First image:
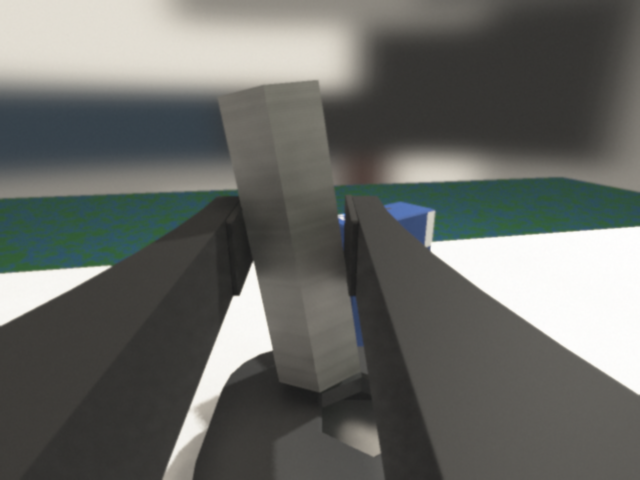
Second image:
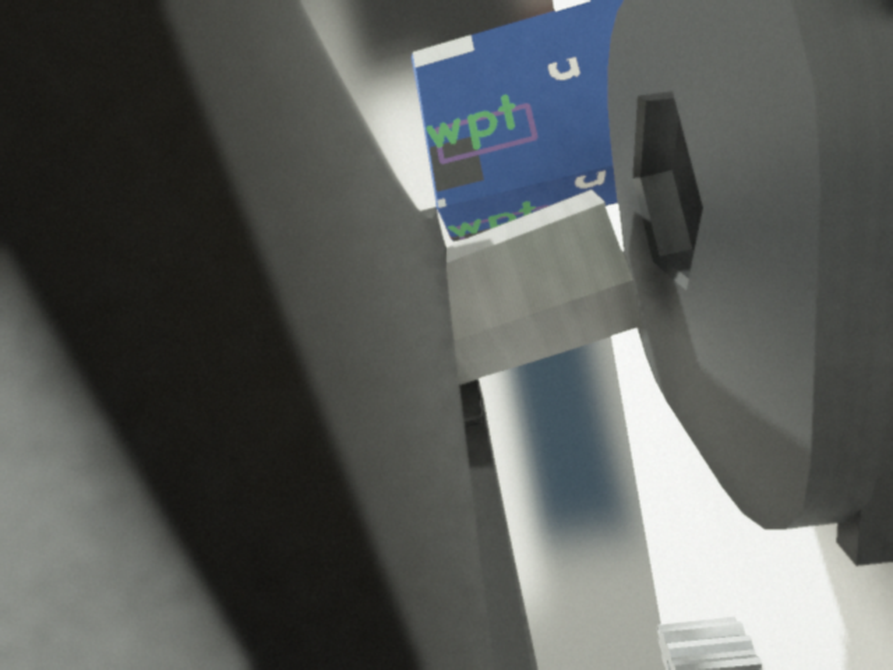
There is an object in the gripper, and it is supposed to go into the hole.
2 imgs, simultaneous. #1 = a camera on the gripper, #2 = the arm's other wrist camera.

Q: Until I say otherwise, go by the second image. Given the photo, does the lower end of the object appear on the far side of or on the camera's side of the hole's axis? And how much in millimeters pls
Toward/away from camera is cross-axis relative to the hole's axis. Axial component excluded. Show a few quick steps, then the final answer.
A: The second image: leading end at [615, 257], hole at [661, 190]
The first image: leading end at [319, 362], hole at [367, 408]
Let g be the gap along the axis, d the offset away from the second image's camera, and s the offset downward in the second image
s ≈ 7.9 mm
In the second image it looks 8.0 mm out along the axis: 0.96 g + 0.28 d - 0.02 s = 8.0
In the first image it looks 10.1 mm out along the axis: 0.74 g + 0.62 d - 0.27 s = 10.1
Solving: g = 4.2 mm, d = 14.7 mm
Answer: 14.7 mm to the far side
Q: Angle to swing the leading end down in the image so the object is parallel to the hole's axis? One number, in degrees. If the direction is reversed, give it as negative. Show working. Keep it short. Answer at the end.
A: Leading end at [615, 257]
20 mm back along its center line: [499, 298]
If it were straight, that would be at [494, 283]
The difference has a component of 16.3 px down in the image
At about 5.9 px/mm, that's 16.3 / 5.9 = 2.8 mm
Its tail end leans asin(2.8 / 20) = 8° that way, so its leading end points up in the image
Answer: +8
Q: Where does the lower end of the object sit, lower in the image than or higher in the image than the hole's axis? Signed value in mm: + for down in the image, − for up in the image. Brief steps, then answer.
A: Leading end at [615, 257], hole at [661, 190]
Gap along the axis ≈ 4.1 mm
Pushed straight in, it lands at [642, 251]
Its miss has a component of 54.8 px down in the image
Scale that way ≈ 6.95 px/mm
Offset = 54.8 / 6.95 = 7.9 mm
Answer: +7.9
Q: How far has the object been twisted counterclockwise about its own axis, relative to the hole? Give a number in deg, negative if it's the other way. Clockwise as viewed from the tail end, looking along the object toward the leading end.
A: 0
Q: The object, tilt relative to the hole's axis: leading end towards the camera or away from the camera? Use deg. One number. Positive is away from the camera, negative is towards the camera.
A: -5
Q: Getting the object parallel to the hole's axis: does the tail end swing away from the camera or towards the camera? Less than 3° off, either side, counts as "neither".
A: Towards
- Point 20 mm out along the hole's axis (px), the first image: [370, 337]
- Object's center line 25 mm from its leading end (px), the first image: [304, 276]
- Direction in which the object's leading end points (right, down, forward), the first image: [0.15, 0.95, 0.28]
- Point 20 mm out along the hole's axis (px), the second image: [509, 225]
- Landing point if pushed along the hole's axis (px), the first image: [319, 375]
